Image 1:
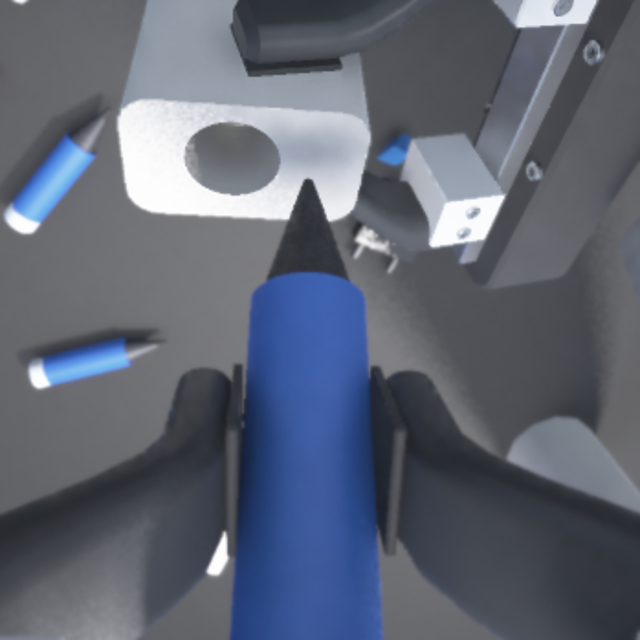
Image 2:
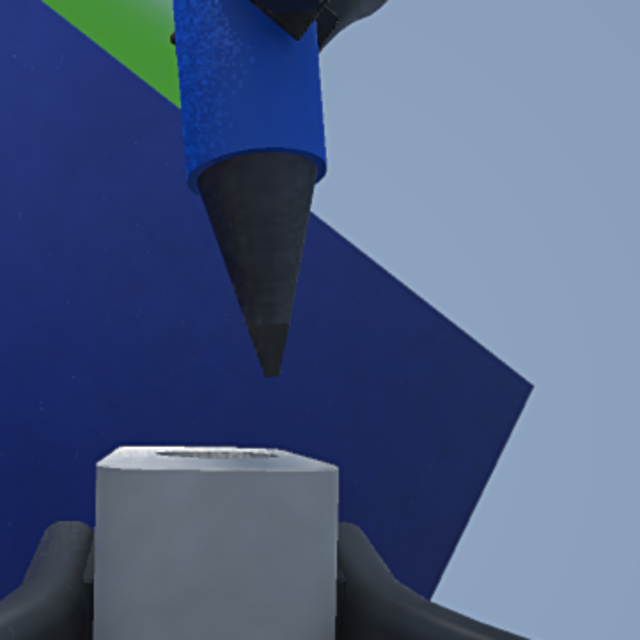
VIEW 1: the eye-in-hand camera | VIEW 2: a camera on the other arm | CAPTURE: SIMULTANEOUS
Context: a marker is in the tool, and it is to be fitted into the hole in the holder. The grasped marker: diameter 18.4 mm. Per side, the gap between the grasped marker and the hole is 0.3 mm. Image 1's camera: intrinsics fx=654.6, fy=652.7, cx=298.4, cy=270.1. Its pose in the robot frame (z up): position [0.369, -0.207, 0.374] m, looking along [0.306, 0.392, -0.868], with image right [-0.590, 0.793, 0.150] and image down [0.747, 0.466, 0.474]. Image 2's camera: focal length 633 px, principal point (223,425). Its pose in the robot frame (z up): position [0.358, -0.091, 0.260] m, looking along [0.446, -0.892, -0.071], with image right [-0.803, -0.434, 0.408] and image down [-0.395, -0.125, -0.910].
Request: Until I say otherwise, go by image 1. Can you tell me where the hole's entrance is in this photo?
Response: (232,160)
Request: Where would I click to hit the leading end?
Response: (308,181)
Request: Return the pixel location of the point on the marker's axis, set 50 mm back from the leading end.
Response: (307,450)
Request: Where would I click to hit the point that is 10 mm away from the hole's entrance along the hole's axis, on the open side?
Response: (229,195)
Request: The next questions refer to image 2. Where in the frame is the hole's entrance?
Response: (216,454)
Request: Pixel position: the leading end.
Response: (272,376)
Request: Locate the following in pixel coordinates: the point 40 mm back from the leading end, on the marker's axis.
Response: (248,72)
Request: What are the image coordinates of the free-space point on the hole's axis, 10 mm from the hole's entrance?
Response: (218,389)
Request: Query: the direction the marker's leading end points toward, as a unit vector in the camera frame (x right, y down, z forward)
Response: [0.08, 1.00, 0.00]
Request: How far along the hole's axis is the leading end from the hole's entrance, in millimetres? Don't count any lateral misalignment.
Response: 11 mm
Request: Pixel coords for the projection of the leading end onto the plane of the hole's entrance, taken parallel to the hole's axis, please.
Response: (270,461)
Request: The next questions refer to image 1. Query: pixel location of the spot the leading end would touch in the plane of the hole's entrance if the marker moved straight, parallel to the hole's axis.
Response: (306,142)
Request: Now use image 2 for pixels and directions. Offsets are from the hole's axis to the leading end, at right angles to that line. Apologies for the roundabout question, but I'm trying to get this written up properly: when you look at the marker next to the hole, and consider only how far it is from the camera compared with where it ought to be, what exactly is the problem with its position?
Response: It's too close to the camera
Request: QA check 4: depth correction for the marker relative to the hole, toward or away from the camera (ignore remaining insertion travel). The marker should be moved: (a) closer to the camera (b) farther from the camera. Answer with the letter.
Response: b
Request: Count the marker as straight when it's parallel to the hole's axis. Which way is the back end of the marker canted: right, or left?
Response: It's canted left.
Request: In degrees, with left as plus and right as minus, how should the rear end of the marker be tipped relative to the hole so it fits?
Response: -6°
